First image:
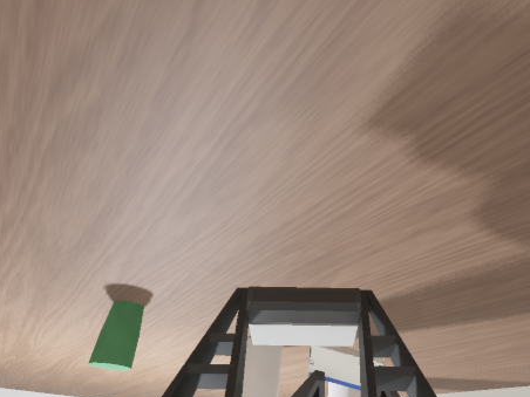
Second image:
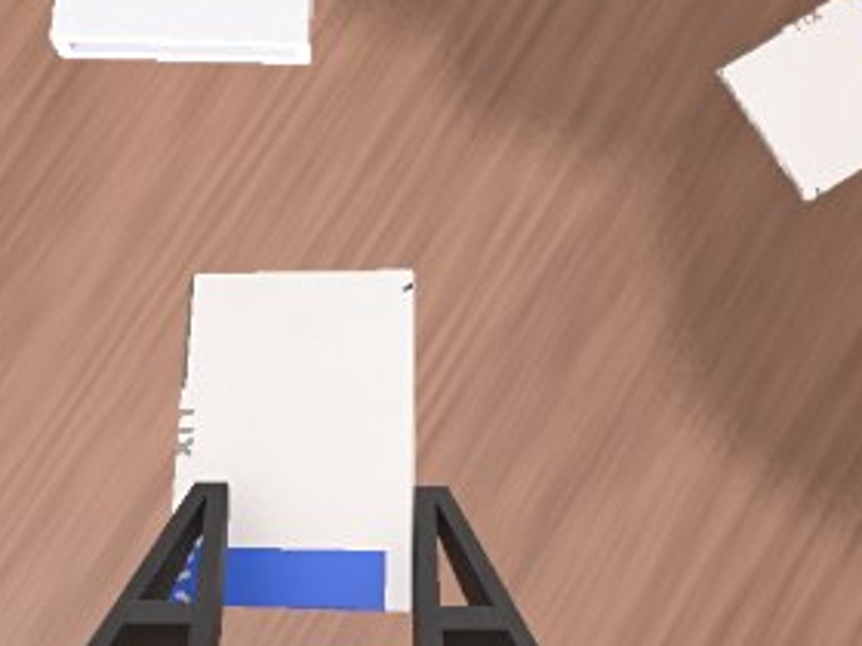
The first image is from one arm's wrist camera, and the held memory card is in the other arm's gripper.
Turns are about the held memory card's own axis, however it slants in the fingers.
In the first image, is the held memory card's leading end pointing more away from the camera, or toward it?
Toward
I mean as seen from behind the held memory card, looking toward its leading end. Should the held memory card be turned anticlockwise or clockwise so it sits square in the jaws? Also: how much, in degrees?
13.6° clockwise
